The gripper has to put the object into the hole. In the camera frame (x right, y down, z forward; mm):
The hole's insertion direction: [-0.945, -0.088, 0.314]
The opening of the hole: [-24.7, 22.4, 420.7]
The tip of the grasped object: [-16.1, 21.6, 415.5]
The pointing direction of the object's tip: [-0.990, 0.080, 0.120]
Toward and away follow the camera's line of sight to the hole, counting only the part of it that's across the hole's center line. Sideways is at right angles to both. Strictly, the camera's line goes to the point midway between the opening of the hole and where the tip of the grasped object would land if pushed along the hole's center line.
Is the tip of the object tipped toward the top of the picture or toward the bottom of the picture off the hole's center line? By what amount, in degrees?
11° down
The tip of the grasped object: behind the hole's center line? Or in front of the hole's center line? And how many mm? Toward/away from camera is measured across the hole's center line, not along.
2.4 mm in front
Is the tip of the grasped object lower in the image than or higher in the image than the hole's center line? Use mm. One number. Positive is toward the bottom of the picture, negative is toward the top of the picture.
-1.4
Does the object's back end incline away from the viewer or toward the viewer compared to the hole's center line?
Away
